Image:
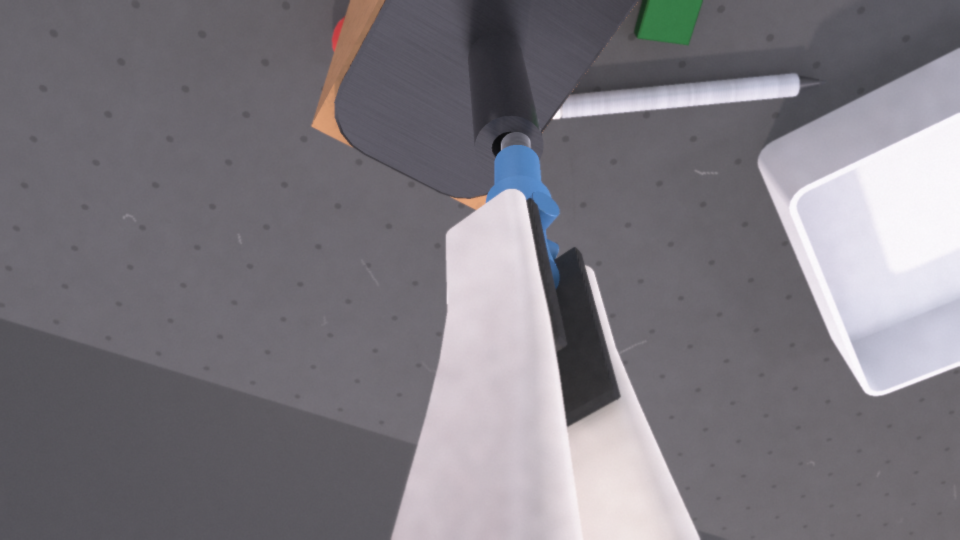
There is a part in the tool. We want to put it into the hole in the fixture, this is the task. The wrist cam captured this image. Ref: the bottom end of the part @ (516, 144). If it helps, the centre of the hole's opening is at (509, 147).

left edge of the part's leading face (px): (501, 146)
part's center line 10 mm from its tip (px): (517, 176)
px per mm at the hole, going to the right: 5.8
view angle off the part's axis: 31 deg
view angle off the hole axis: 28 deg
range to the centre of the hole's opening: 13.1 cm

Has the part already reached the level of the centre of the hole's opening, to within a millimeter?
yes
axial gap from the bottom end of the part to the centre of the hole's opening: 0.4 mm
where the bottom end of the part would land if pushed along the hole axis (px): (515, 143)
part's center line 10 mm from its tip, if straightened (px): (520, 173)

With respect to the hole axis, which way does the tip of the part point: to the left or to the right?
right

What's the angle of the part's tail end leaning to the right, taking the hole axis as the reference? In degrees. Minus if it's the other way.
-4

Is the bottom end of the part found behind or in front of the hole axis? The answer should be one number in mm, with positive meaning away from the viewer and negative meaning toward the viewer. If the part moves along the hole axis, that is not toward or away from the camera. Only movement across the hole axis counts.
-0.6

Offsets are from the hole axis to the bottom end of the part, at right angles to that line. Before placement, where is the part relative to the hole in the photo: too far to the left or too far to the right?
It's too far to the right.

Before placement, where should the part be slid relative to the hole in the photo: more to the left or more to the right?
It should be slid more to the left.

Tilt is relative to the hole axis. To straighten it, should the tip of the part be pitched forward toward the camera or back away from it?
The tip should be pitched back away from the camera.

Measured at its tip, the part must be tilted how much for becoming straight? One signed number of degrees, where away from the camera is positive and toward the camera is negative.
+3°
